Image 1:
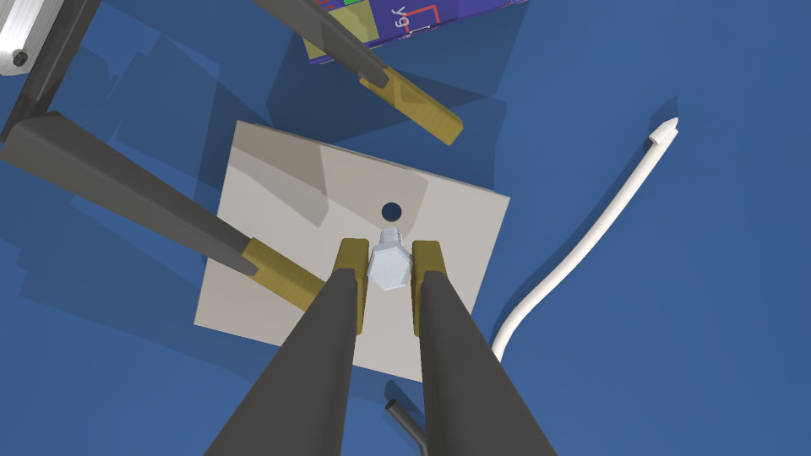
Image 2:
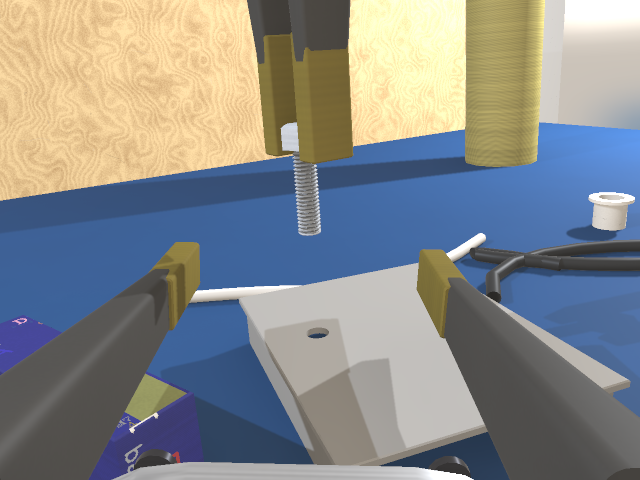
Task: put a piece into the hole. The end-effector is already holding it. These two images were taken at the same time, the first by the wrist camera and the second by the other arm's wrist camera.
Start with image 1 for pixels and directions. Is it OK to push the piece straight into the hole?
Yes. It's lined up and straight, so push it straight in.
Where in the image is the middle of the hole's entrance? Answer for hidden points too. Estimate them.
(391,212)
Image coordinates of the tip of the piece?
(391,236)
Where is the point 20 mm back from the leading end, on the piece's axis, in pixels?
(390,253)
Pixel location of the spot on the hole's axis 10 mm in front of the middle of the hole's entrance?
(391,218)
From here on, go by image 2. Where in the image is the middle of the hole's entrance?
(317,332)
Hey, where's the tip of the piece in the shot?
(309,232)
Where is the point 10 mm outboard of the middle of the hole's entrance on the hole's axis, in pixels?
(315,307)
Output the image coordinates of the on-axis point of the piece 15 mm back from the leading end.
(306,189)
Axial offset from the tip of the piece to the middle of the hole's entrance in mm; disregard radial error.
37.8 mm
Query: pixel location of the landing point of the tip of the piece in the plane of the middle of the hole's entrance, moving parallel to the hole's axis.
(317,332)
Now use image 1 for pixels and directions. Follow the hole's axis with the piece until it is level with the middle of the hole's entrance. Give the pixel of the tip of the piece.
(391,212)
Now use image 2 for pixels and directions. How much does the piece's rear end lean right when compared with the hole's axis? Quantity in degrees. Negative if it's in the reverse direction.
0.0
